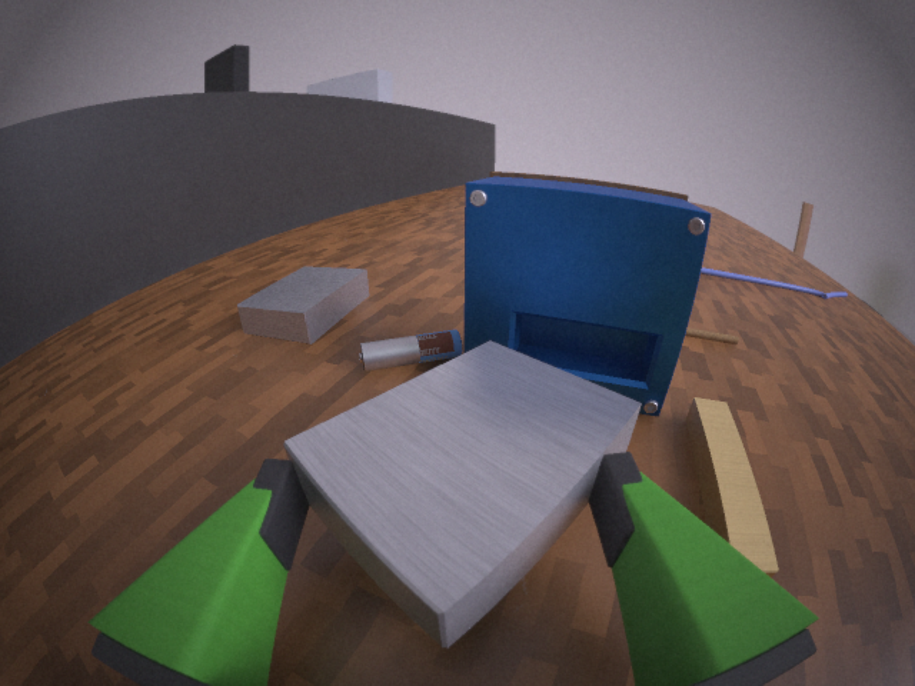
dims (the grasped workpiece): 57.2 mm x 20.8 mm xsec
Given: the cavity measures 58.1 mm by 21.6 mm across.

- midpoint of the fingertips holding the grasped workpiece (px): (446, 486)
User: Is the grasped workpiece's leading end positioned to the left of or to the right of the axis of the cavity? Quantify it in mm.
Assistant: 7 mm left
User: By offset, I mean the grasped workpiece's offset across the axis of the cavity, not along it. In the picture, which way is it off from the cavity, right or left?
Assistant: left
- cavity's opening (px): (583, 351)
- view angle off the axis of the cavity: 28.2 deg
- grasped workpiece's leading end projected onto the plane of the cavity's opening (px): (565, 348)
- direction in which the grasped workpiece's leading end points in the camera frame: [0.70, -0.32, 0.63]
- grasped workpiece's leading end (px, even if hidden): (556, 395)
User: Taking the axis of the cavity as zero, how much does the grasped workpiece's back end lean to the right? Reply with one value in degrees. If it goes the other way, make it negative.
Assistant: -25.4
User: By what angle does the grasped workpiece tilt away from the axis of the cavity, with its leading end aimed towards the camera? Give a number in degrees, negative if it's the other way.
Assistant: -2.1
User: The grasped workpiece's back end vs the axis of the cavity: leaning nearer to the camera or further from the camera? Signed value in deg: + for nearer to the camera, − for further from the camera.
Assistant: 2.1
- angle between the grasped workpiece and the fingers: 45.3 deg
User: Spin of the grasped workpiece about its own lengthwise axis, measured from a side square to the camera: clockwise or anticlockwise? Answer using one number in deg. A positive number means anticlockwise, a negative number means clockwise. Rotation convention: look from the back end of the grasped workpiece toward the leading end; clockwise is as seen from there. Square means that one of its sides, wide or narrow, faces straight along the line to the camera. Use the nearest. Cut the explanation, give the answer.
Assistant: 34.1
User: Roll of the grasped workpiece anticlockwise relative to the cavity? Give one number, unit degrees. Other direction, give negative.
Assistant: 1.2
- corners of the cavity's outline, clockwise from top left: (515, 315), (658, 338), (645, 384), (511, 362)
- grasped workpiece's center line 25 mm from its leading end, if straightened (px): (545, 445)
